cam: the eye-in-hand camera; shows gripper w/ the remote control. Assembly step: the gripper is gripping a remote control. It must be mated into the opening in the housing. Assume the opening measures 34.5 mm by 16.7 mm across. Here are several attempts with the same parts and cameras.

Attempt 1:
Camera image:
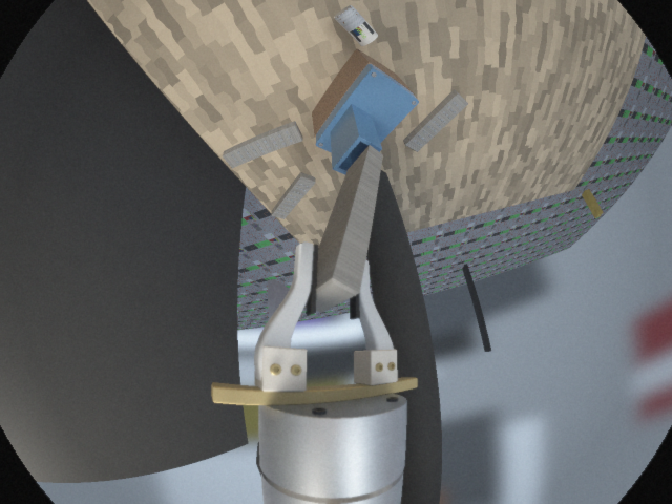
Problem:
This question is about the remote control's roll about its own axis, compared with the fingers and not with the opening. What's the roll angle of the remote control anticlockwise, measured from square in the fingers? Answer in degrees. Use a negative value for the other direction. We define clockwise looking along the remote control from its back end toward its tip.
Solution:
-0.1
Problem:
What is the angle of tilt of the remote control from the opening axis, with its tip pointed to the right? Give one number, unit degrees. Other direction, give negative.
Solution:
12.6
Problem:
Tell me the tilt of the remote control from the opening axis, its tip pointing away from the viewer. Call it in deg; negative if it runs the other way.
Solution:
13.3
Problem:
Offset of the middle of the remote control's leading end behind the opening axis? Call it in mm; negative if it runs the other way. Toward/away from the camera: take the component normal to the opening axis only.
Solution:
-6
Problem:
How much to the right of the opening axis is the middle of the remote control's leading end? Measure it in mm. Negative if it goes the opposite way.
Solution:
7
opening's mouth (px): [356, 159]
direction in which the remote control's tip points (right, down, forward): [0.22, -0.75, 0.63]

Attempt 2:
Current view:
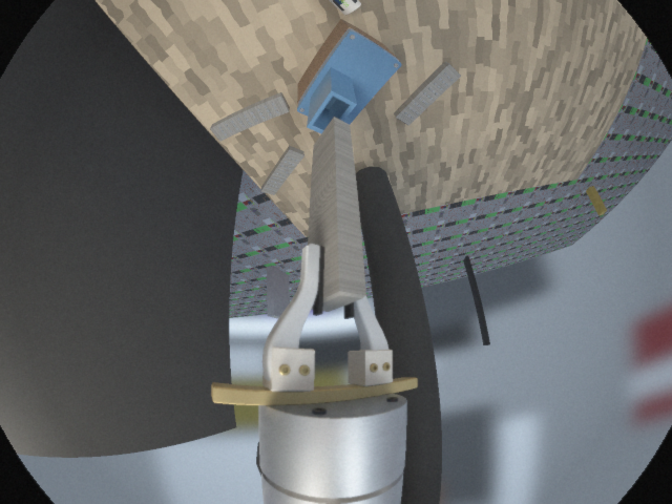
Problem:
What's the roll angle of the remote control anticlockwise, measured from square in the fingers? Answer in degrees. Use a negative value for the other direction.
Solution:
0.0
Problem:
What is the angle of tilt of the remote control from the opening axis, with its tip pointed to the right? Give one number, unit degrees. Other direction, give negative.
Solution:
0.0
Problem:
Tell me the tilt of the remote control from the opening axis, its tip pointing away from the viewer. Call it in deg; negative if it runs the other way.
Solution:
-0.4
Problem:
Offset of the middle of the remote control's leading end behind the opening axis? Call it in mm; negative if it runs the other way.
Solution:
0
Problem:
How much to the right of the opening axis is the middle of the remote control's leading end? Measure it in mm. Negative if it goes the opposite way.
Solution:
0
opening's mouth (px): [330, 116]
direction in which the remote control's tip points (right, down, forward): [-0.02, -0.89, 0.46]

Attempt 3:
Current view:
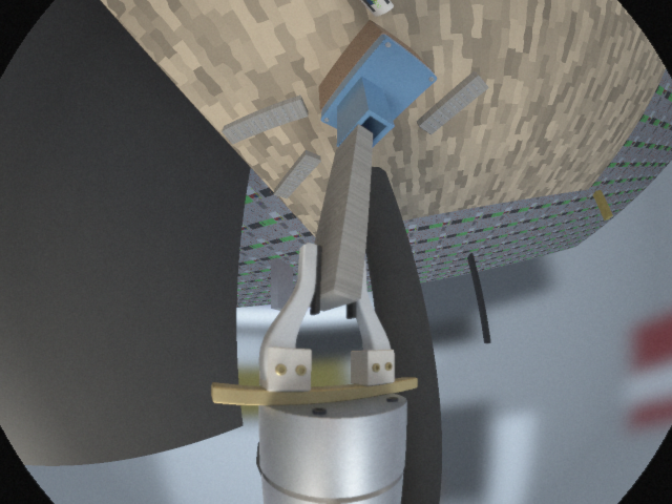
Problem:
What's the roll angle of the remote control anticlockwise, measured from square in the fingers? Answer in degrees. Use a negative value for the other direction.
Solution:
0.0
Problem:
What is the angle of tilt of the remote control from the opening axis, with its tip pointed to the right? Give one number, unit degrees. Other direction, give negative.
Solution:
6.7
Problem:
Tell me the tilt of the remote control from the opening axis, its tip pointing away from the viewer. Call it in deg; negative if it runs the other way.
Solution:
5.7
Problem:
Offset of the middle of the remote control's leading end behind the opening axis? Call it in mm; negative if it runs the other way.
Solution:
2
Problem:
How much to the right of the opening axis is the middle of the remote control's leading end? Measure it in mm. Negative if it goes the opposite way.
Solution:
-9
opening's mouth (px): [364, 136]
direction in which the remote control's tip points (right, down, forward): [0.14, -0.86, 0.49]

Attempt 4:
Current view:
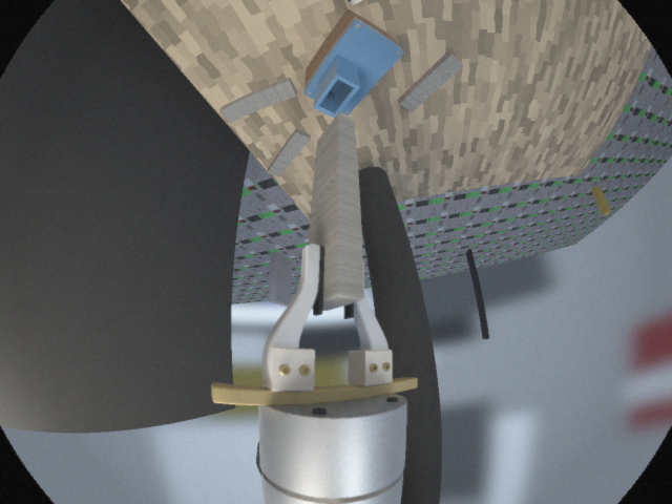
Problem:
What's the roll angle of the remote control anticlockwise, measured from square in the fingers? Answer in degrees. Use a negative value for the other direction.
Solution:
0.0
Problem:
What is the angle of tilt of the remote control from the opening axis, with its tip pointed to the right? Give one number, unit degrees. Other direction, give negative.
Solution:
0.0
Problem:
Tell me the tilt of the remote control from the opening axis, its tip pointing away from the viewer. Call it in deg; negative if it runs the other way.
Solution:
0.0
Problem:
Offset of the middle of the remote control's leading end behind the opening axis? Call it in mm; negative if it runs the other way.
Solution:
0
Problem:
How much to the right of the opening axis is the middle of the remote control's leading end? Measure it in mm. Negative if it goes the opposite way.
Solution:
0
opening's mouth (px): [335, 97]
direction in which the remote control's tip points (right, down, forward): [0.01, -0.91, 0.42]

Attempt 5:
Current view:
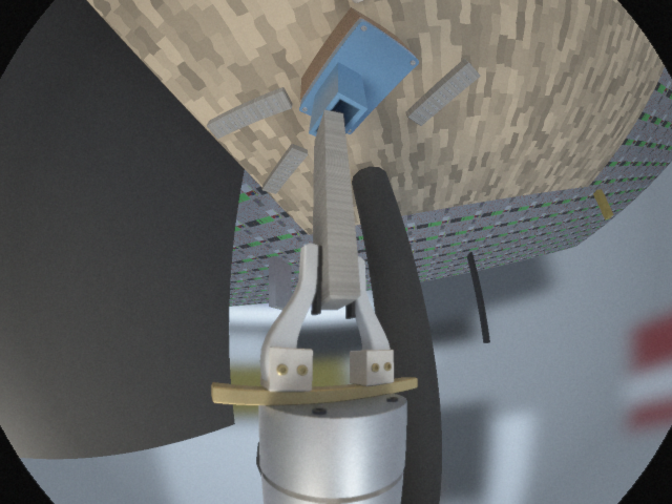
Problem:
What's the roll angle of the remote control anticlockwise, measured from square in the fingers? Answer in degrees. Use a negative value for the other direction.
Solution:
15.1
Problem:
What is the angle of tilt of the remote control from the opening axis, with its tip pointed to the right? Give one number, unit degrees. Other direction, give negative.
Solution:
-3.1
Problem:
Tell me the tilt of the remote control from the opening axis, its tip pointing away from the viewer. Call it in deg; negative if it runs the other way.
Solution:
-1.6
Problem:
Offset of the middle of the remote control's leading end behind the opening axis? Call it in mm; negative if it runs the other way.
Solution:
5
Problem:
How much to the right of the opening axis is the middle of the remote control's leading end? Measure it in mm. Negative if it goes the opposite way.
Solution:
-7
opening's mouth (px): [336, 121]
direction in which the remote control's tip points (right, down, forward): [-0.04, -0.92, 0.39]
